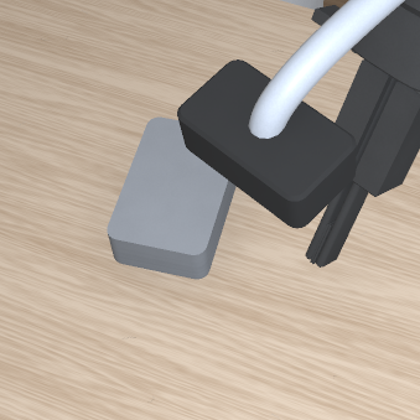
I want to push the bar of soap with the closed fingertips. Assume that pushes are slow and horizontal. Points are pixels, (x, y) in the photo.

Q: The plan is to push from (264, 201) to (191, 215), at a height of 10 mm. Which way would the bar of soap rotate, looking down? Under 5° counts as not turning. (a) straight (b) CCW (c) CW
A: c
